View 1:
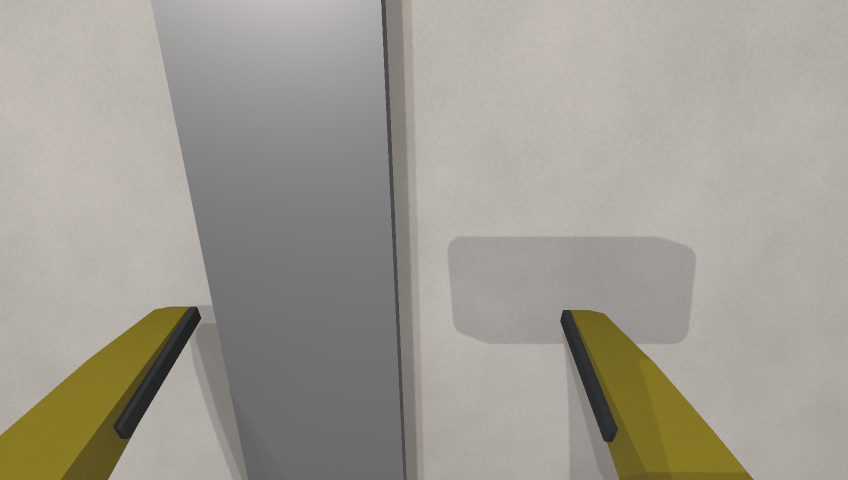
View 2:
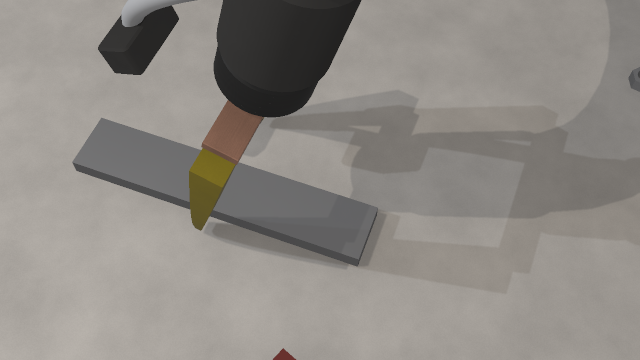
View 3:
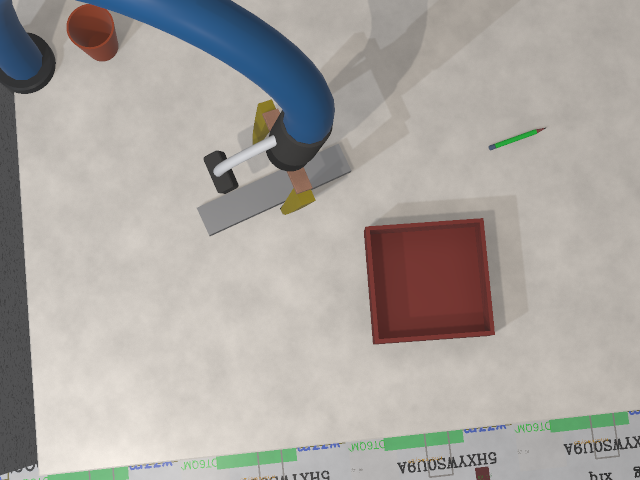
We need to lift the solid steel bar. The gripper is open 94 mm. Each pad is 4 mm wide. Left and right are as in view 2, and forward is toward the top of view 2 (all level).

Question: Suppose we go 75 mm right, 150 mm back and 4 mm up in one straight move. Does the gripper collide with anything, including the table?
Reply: Yes.
